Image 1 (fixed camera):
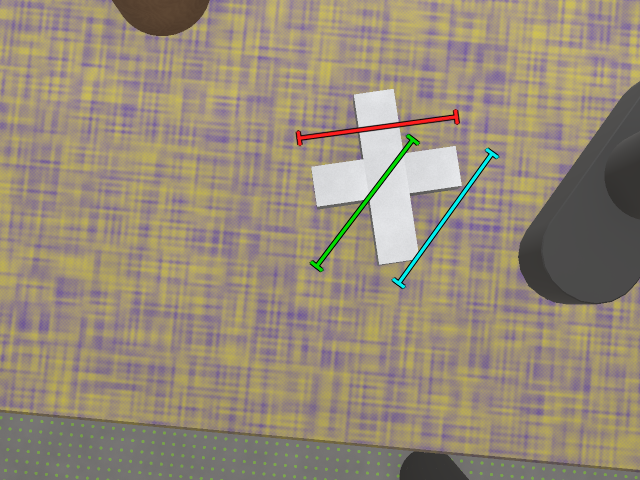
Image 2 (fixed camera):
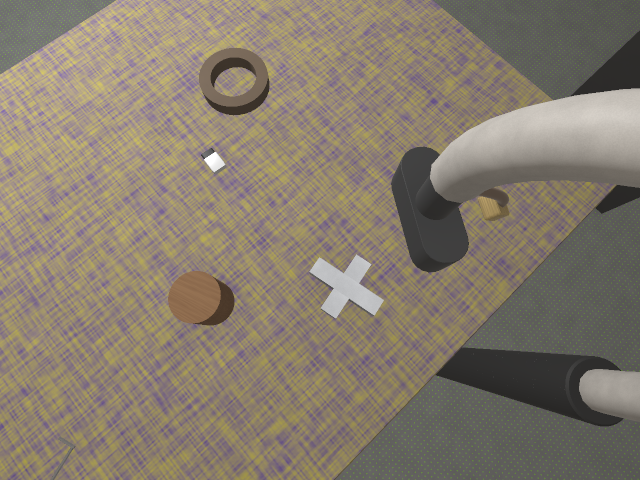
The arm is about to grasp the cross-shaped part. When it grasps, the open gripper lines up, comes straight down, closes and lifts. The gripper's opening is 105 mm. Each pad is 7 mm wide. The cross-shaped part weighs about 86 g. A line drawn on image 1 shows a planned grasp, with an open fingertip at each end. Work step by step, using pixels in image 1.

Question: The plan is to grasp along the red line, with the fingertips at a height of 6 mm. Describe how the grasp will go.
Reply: Open fingertips: (299, 138) and (456, 116)
Way in: clear.
The fingers overlap it by 14 mm from their tips.
Width at the pads: 25 mm
Once gripped, the pads press on it head-on.
Weight: about 86 g
Center of mass: (385, 178), 34 mm horizontally from the middle of where it's gripped
The pads can hold that.
Answer: It's held firmly, and lifts cleanly.
